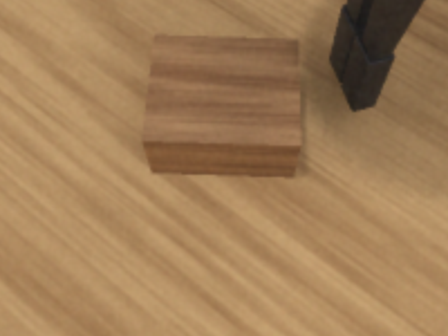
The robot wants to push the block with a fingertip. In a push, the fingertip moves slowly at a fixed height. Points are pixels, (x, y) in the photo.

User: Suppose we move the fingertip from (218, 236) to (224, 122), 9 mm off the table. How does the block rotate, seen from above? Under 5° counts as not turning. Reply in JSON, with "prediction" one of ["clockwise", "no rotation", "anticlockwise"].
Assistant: {"prediction": "no rotation"}
